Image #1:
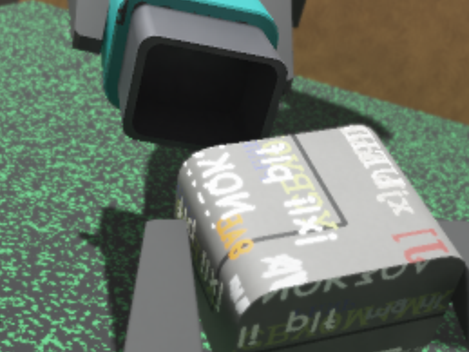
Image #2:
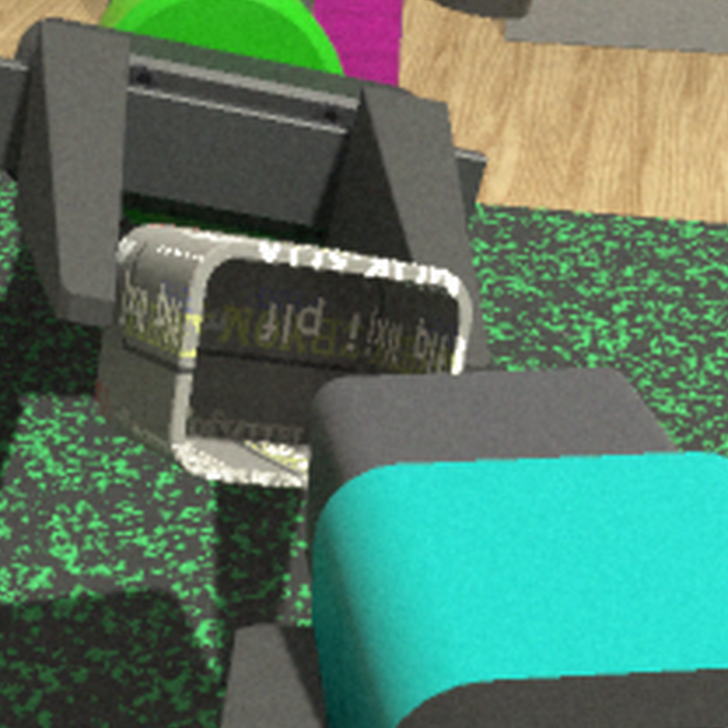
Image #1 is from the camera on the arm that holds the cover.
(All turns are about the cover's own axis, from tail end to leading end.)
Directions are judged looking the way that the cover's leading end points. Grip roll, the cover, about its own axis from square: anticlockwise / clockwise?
Clockwise
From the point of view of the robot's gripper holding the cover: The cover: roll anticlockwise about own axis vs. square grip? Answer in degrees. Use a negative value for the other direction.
-2
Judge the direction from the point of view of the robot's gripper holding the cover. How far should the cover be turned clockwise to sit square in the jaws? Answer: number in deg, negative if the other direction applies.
-2
